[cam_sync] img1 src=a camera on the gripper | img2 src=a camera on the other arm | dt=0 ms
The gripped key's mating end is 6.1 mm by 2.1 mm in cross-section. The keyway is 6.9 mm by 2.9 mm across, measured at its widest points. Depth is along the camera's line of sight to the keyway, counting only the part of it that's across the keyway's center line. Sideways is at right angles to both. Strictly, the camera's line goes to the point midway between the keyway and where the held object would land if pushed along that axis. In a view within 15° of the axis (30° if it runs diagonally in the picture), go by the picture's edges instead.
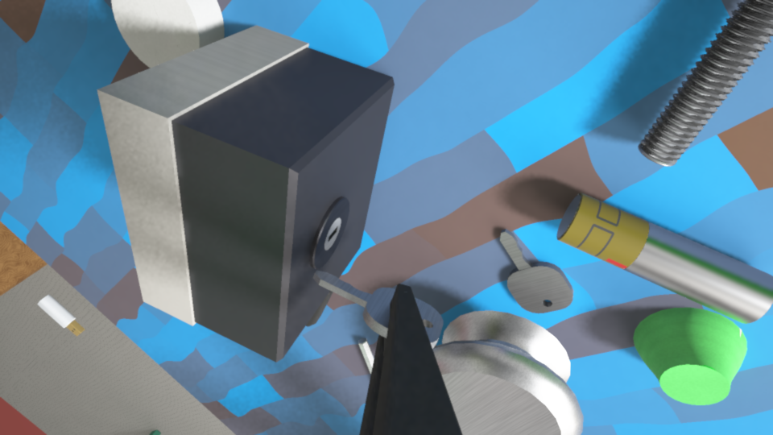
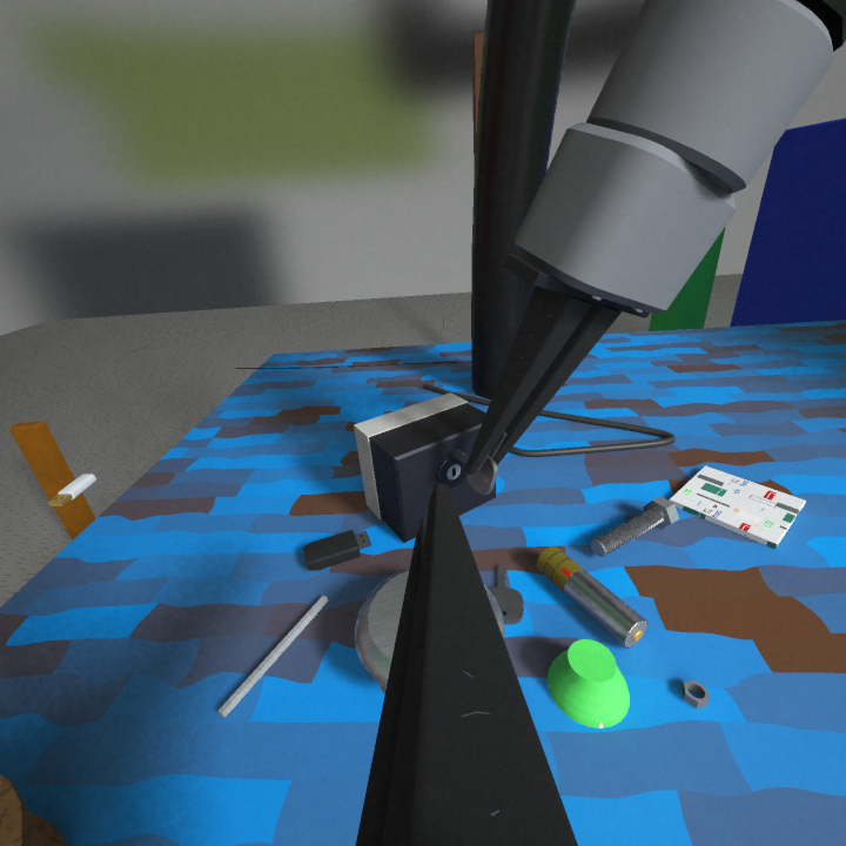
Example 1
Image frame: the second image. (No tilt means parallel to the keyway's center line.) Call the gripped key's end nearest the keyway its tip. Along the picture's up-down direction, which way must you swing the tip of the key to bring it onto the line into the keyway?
Downward

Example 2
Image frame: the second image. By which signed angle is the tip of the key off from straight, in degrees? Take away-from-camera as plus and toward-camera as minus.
+2°

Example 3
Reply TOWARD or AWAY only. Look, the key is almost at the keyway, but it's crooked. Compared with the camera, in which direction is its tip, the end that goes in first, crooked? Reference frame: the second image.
AWAY

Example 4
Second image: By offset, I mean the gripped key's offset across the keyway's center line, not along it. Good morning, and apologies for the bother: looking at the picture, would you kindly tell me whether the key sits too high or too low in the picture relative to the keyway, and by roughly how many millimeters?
Too high, by 11.8 mm

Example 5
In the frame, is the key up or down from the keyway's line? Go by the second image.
It's up from the line in the frame.

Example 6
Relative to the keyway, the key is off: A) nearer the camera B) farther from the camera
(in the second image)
A

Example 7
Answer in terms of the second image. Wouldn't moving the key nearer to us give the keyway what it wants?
No
